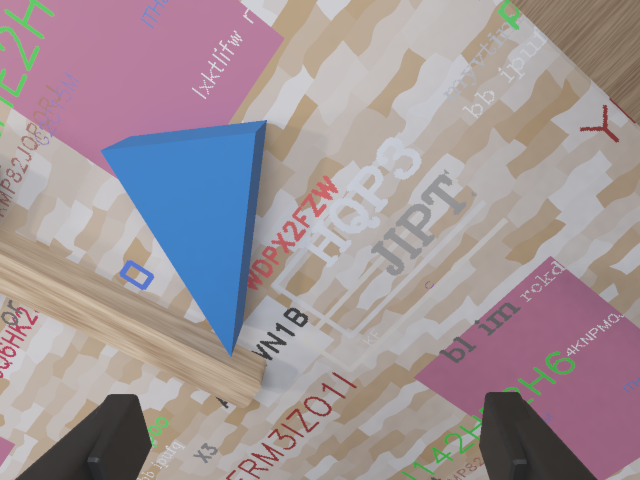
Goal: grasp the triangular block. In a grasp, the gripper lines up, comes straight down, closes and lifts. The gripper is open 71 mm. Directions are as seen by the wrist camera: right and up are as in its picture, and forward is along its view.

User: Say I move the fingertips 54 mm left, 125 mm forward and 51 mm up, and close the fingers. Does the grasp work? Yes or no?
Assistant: Yes
